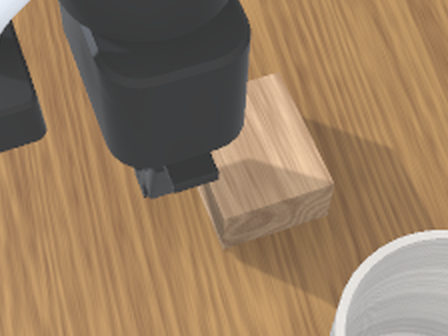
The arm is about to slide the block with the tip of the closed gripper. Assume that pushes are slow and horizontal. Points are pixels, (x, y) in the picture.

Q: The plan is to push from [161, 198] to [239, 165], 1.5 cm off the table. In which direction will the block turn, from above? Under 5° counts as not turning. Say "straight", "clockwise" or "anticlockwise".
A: straight

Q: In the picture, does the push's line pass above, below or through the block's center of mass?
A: Through it

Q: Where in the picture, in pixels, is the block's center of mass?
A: [251, 159]

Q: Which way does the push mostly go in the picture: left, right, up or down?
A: right
